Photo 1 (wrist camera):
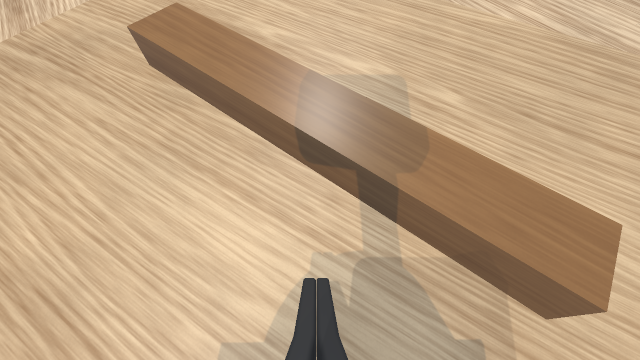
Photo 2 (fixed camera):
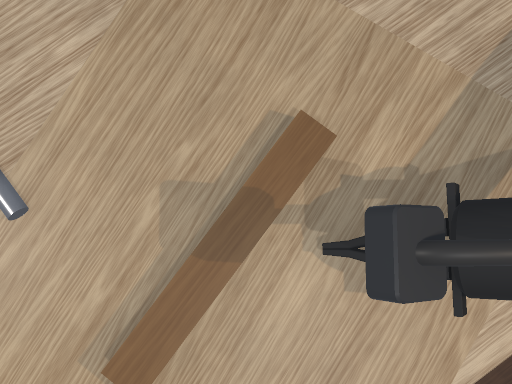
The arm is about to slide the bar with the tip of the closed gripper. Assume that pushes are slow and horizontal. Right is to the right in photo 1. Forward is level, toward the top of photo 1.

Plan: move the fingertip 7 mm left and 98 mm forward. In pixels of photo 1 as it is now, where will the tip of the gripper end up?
(304, 109)

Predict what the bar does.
It slides along with almost no turn.
